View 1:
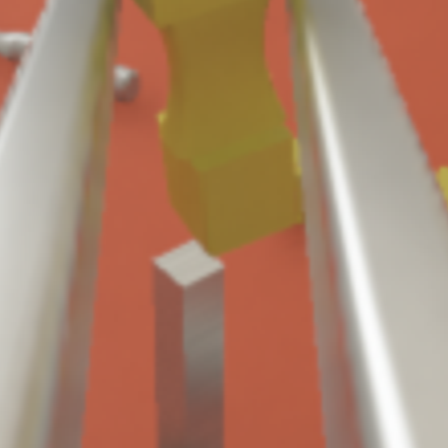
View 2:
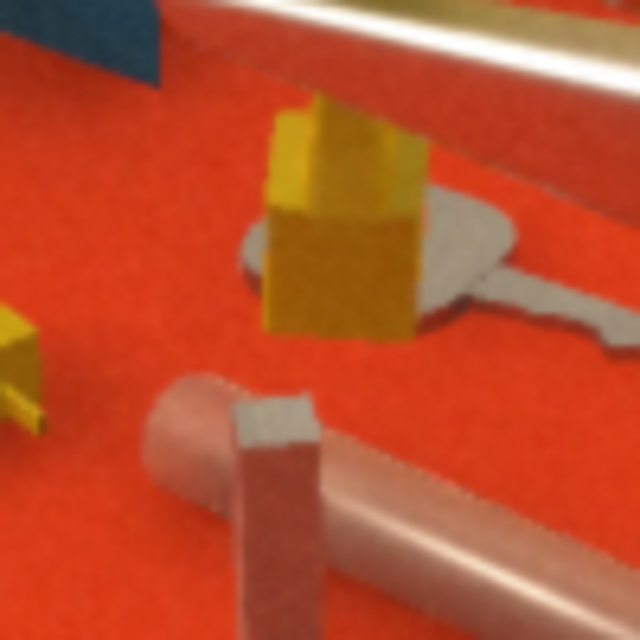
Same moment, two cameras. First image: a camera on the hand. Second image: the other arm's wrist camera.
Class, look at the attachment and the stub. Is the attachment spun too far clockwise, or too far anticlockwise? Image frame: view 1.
clockwise
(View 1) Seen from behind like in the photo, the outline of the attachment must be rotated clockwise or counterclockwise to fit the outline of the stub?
counterclockwise
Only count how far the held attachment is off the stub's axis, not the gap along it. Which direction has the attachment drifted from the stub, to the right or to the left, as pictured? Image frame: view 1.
It has drifted to the right.
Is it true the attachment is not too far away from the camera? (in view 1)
Yes
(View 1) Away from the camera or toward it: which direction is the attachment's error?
Toward the camera.
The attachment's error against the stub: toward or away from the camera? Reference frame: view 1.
Toward
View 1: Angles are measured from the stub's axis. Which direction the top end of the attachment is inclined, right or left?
It is inclined to the left.
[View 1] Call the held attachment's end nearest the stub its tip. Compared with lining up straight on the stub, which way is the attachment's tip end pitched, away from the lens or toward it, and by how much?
Away from the lens, 4.8°
